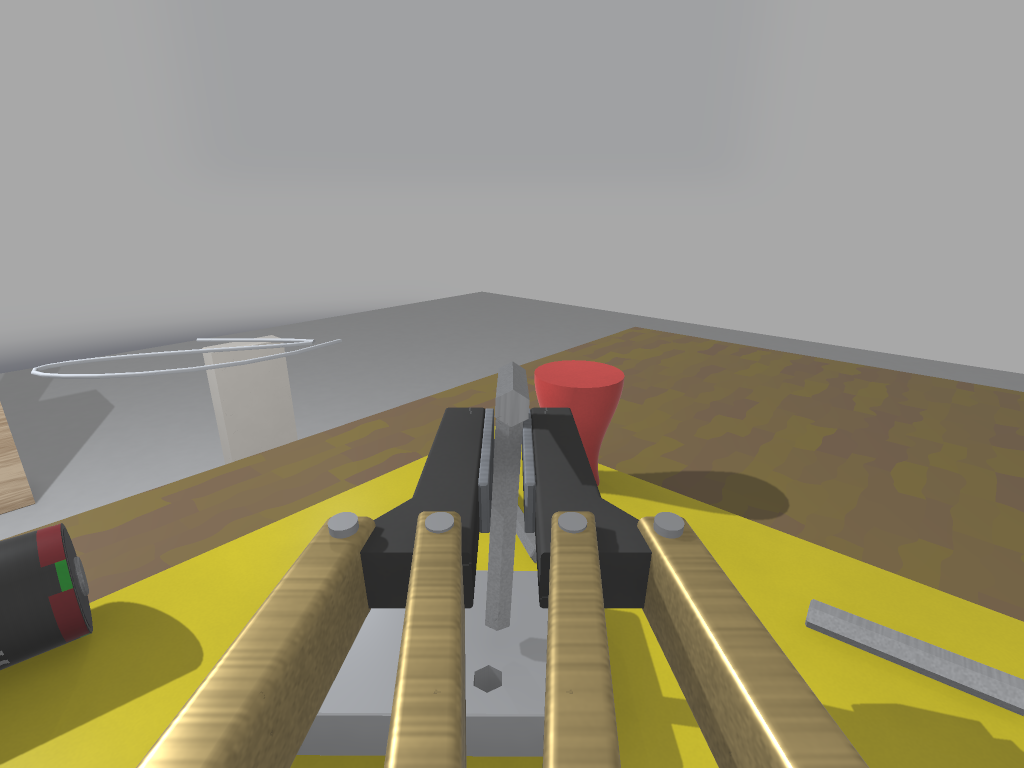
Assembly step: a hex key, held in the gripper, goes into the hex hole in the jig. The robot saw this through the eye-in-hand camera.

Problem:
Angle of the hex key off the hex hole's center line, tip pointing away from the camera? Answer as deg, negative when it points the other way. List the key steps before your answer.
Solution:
Tip at (497, 622)
50 mm back along its center line: (508, 435)
If it were straight, that would be at (495, 442)
The difference has a component of 8.4 px away from the camera
At about 1.91 px/mm, that's 8.4 / 1.91 = 4.4 mm
Its top leans asin(4.4 / 50) = 5° that way, so its tip points toward the camera
Answer: -5
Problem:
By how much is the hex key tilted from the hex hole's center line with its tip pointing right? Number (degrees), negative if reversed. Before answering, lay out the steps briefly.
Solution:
Tip at (497, 622)
50 mm back along its center line: (508, 435)
If it were straight, that would be at (495, 442)
The difference has a component of 13.6 px right
At about 4.44 px/mm, that's 13.6 / 4.44 = 3.1 mm
Its top leans asin(3.1 / 50) = 4° that way, so its tip points left
Answer: -4
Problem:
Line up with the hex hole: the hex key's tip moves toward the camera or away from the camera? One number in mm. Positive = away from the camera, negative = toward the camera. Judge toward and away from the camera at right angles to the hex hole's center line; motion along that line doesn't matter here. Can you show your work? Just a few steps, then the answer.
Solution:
Tip at (497, 622), hex hole at (487, 678)
Gap along the axis ≈ 6.5 mm
Pushed straight in, it lands at (497, 642)
Its miss has a component of 35.8 px away from the camera
Scale that way ≈ 3.35 px/mm
Offset = 35.8 / 3.35 = 10.7 mm
Answer: -10.7
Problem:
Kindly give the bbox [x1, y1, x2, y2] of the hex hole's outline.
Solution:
[473, 665, 502, 692]
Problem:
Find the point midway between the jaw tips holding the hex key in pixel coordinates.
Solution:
(508, 429)
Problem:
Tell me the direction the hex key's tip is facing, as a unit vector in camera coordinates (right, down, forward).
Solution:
[-0.06, 0.97, 0.24]
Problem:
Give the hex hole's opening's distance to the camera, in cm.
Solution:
14.2 cm
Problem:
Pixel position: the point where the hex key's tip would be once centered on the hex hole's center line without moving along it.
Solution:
(487, 657)
